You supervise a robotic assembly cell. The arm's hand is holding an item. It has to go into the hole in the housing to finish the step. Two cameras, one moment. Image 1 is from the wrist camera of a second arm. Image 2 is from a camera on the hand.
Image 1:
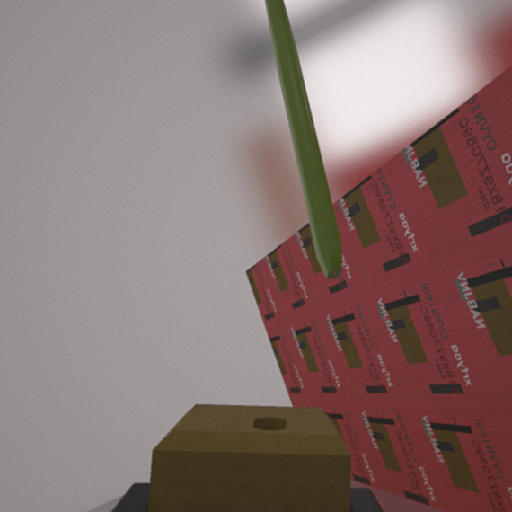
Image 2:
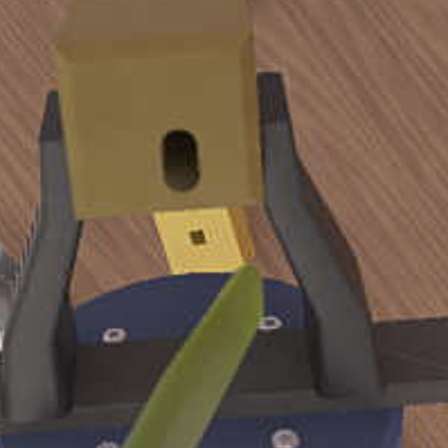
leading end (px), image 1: (334, 274)
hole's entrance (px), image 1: (270, 423)
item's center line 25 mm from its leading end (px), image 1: (304, 141)
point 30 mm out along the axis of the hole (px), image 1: (277, 252)
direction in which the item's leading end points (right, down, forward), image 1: [0.18, 0.93, -0.32]
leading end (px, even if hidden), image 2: (253, 287)
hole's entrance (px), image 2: (180, 161)
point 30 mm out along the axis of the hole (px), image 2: (179, 240)
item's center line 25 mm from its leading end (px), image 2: (217, 347)
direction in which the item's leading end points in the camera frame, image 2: [0.23, -0.21, 0.95]
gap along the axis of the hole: 25.4 mm
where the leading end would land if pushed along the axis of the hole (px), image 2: (244, 215)
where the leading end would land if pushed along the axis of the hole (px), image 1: (330, 439)

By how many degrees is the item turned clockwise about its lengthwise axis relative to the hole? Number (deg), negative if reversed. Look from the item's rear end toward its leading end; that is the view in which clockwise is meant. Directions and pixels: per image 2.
1

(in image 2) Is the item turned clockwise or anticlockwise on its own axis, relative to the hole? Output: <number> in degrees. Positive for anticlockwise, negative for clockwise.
-1

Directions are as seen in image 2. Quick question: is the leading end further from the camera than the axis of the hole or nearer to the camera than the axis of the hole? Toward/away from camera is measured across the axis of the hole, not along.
further

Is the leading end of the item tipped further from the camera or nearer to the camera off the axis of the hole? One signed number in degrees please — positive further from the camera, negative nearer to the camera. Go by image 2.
11

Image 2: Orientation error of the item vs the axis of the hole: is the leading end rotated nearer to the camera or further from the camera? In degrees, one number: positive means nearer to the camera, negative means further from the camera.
-11

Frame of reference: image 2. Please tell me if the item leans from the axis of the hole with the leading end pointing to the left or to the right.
right

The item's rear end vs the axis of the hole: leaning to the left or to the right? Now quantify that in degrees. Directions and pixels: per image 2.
12 degrees left

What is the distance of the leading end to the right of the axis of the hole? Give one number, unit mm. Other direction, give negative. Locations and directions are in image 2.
9.4

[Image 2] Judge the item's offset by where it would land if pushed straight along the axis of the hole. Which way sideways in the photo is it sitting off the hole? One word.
right

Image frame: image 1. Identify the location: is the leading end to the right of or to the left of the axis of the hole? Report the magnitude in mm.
9.9 mm right

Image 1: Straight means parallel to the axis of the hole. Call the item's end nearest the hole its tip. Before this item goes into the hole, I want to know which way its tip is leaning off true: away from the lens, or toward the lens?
Toward the lens

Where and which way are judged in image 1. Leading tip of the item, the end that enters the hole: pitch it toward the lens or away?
Away
